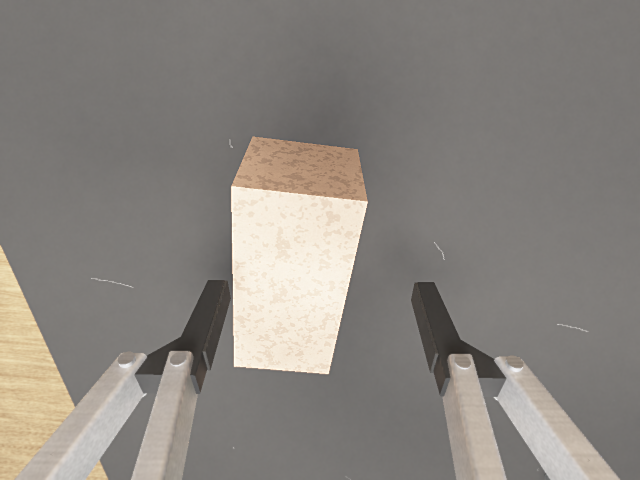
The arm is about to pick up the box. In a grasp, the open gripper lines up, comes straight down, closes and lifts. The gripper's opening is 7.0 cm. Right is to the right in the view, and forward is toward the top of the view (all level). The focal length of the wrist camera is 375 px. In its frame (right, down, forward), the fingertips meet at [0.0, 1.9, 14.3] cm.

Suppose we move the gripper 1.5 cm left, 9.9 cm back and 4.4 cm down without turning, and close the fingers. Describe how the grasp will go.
The fingers miss it, and close on air.

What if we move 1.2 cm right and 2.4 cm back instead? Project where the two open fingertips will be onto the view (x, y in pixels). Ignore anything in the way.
[266, 331] and [433, 333]

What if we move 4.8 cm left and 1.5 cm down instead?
[121, 264] and [289, 265]
